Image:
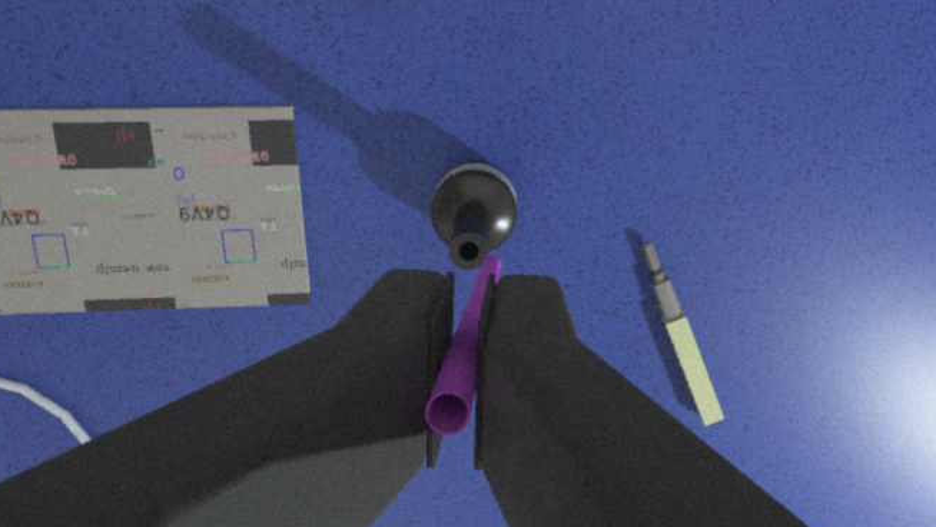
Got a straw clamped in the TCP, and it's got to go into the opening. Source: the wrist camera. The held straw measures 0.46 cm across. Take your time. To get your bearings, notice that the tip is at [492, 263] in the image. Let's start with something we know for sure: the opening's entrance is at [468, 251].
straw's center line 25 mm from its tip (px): [487, 279]
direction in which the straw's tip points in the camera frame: [-0.05, -0.04, 1.00]
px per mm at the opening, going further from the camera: 3.5
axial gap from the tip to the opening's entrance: 8.7 mm
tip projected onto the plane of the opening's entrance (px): [492, 252]
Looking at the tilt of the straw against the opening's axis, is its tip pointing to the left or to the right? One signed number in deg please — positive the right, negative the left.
3
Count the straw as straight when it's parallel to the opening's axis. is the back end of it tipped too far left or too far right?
left
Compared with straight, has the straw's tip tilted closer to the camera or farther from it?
Farther from the camera.
